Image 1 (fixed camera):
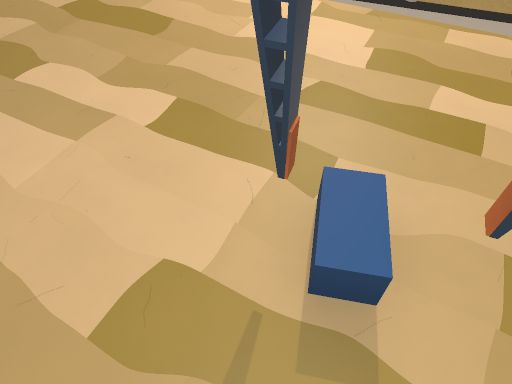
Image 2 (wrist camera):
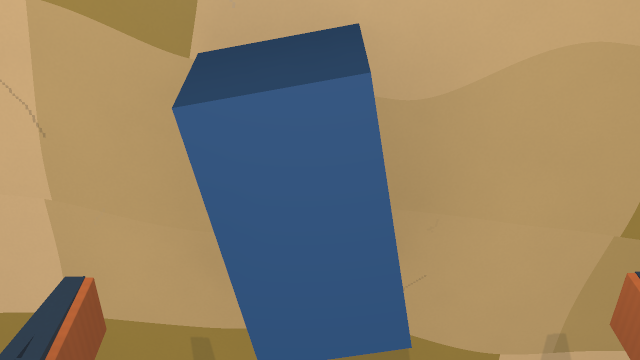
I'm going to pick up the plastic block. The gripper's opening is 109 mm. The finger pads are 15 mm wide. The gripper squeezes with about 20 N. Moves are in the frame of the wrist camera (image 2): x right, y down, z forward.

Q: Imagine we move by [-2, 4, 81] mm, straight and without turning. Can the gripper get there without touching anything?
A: No.
